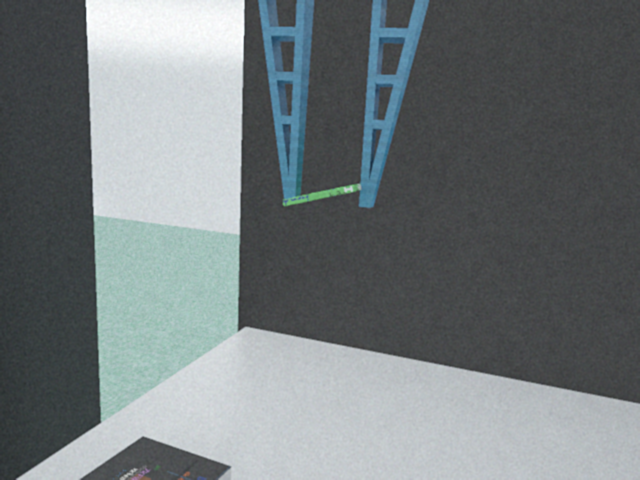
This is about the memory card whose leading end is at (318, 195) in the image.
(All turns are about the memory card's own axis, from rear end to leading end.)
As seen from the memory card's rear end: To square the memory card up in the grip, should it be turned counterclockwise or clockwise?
Counterclockwise
